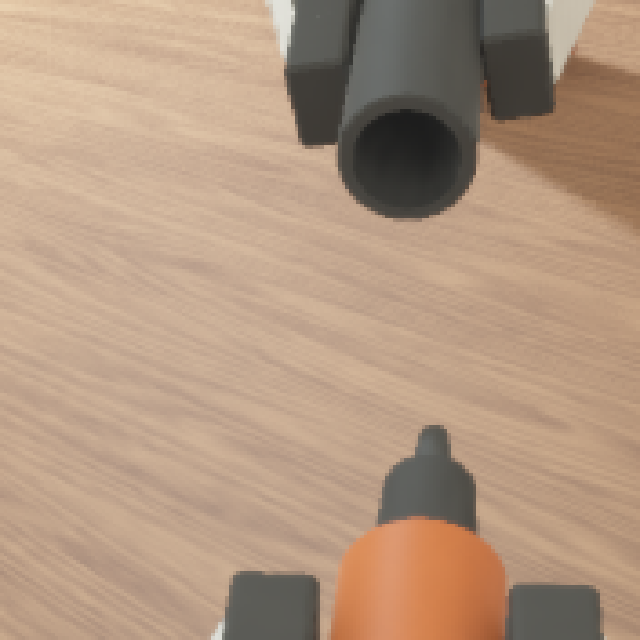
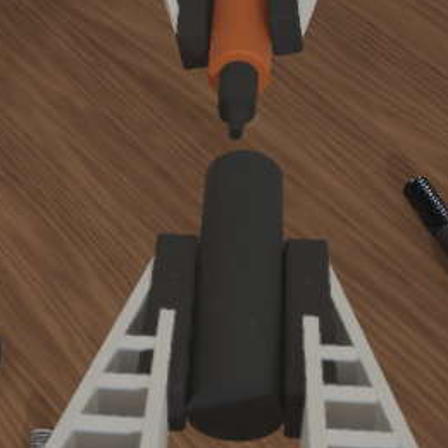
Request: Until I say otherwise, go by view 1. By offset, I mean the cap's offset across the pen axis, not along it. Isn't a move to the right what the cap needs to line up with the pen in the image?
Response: Yes
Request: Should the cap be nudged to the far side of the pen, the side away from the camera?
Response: Yes
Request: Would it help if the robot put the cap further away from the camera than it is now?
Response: Yes
